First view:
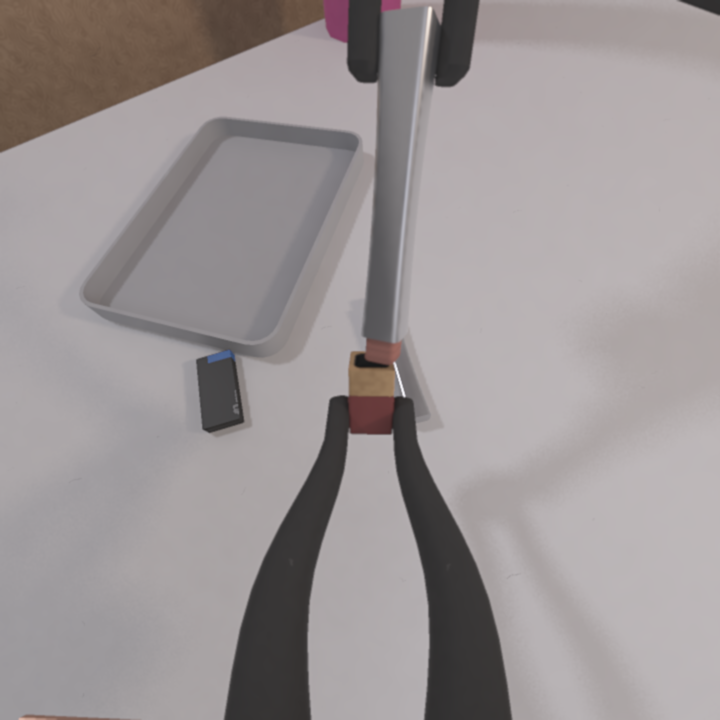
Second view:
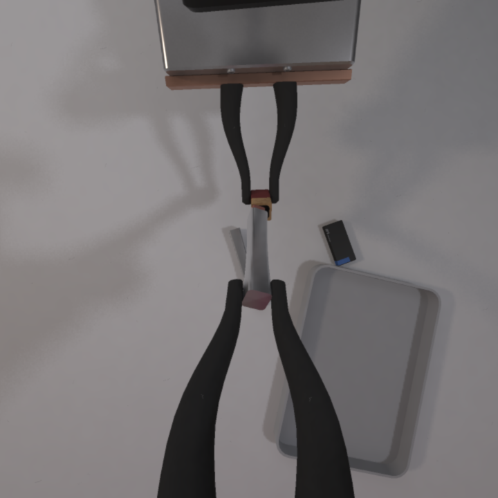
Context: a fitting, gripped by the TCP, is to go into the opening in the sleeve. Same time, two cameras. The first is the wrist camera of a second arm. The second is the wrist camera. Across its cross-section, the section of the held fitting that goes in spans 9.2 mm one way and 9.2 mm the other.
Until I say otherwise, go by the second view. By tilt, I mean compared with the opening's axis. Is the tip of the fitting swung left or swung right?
It's swung right.
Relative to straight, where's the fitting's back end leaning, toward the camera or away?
It's leaning away from the camera.
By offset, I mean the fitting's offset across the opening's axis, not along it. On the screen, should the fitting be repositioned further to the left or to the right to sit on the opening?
It should be repositioned further to the right.
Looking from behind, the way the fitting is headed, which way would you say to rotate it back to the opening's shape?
Counterclockwise.
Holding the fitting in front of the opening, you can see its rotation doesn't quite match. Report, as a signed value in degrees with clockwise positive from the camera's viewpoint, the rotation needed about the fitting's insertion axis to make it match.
-21 degrees
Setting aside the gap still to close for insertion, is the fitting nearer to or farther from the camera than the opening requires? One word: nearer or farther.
nearer
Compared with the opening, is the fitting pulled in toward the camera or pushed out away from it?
Pulled in
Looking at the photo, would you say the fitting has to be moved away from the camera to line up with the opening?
Yes
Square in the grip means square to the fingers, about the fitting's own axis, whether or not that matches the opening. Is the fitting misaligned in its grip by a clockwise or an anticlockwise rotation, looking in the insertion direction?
Clockwise
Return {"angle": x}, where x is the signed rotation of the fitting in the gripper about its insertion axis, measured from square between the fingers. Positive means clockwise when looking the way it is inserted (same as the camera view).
{"angle": 20}
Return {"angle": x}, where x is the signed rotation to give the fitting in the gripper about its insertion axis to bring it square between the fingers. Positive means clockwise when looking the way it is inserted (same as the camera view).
{"angle": -20}
